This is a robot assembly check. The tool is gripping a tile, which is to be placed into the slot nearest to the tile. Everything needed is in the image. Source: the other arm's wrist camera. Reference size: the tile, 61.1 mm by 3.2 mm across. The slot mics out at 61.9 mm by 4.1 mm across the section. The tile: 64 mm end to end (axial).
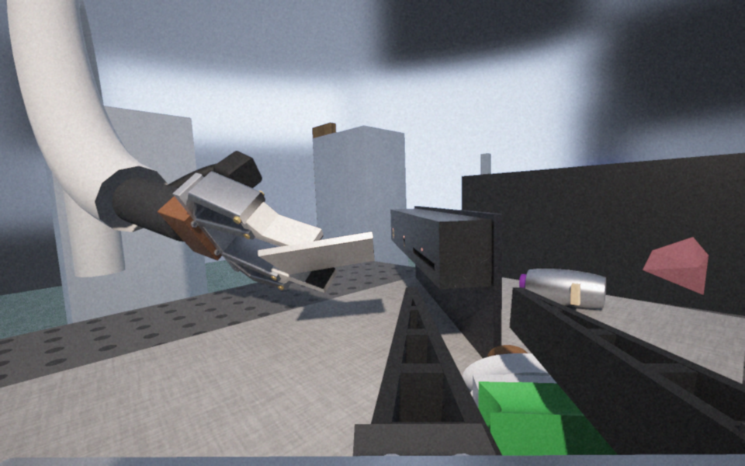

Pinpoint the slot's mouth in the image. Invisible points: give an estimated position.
(422, 257)

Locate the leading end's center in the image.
(373, 248)

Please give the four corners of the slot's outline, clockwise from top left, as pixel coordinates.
(412, 247), (434, 263), (434, 271), (413, 252)

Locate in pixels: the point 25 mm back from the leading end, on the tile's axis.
(335, 254)

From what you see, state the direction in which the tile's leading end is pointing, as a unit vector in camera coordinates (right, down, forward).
[0.99, -0.16, 0.02]

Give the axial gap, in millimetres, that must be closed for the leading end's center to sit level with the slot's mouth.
30.4 mm

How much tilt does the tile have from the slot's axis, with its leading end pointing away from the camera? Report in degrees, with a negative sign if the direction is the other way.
-2.6

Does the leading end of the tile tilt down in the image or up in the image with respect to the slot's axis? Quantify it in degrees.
6.5° up

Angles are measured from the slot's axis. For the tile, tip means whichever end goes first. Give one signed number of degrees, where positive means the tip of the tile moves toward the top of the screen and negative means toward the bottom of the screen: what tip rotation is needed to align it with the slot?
-6.5

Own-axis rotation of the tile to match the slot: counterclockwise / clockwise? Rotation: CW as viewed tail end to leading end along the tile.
clockwise

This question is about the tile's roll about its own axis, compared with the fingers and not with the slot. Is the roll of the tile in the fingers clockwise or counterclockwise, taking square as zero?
clockwise

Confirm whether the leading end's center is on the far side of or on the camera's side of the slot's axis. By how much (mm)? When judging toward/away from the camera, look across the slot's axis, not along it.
Unclear from this view: probably between 5.0 mm to the camera's side and 8.0 mm to the far side. I'd look again from closer, or from another side.

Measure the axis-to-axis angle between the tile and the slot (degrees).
7.0

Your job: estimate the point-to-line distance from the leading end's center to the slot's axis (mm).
8.3
